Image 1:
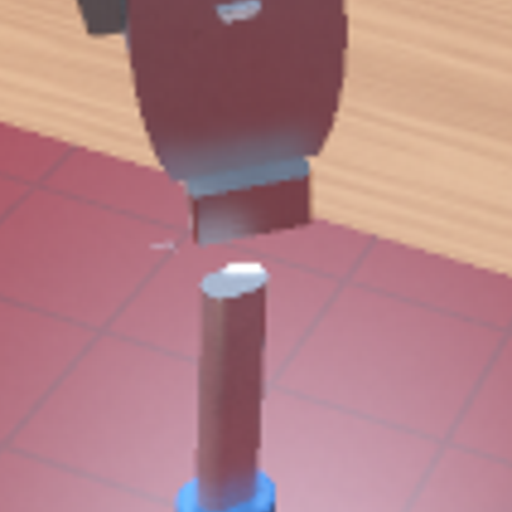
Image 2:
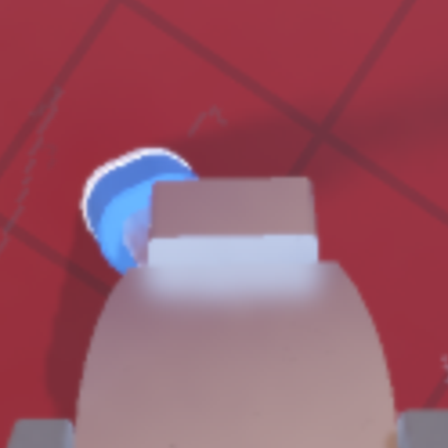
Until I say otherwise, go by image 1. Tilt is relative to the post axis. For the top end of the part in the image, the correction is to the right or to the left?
right

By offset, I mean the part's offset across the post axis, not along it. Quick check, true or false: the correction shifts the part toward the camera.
True

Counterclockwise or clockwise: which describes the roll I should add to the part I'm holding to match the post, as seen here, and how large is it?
Counterclockwise, 20°.

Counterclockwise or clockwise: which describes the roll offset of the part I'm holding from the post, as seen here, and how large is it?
Clockwise, 20°.

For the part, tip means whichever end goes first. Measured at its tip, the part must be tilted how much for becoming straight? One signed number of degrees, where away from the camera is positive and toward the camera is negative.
-21°

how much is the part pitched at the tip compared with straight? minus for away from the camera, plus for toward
-21°

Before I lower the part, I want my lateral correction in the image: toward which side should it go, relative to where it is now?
The left.

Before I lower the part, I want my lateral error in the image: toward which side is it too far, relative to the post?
The right.
